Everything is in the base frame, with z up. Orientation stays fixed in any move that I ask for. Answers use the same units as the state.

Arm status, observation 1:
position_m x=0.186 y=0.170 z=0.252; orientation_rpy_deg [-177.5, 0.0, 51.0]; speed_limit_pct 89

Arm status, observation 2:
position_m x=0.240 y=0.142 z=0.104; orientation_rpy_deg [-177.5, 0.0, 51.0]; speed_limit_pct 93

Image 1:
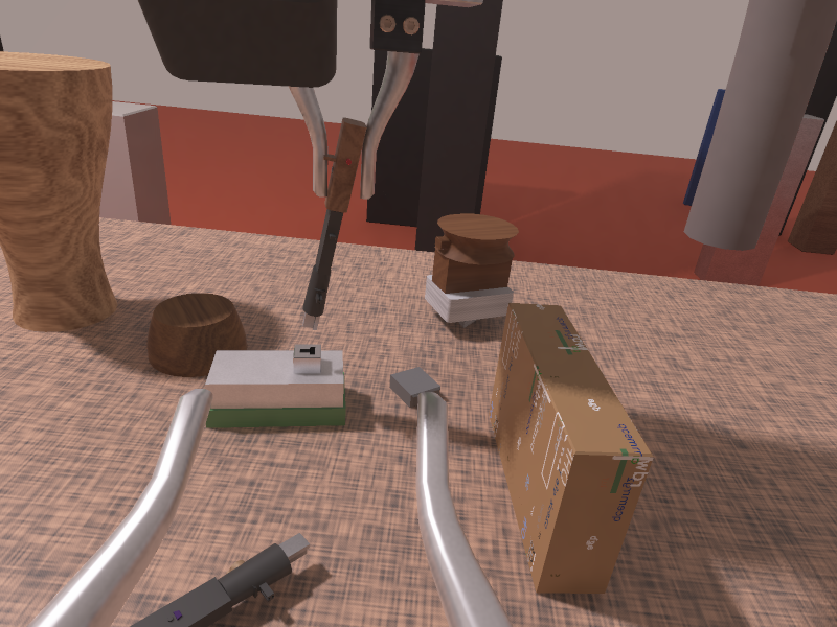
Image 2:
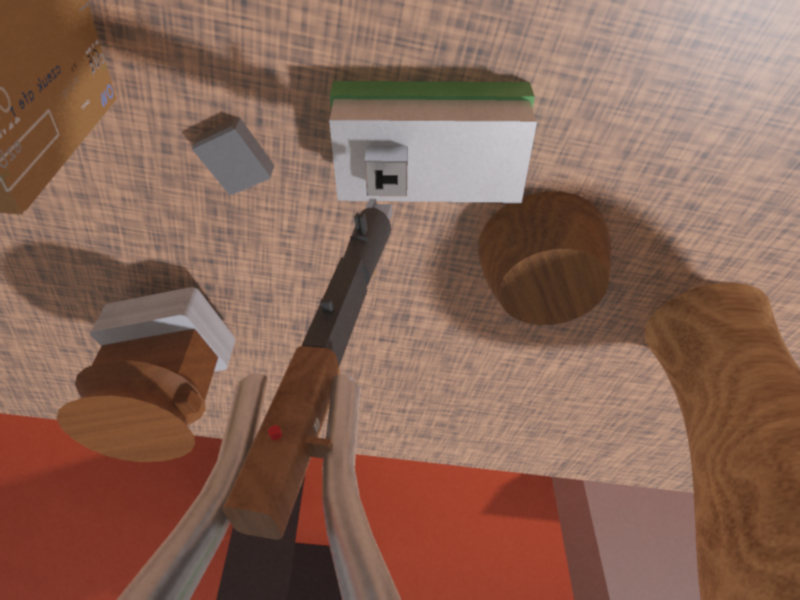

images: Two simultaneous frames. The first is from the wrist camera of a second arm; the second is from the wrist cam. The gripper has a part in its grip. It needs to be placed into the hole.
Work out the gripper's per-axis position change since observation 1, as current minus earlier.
x=0.054 y=-0.028 z=-0.148

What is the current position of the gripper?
x=0.240 y=0.142 z=0.104
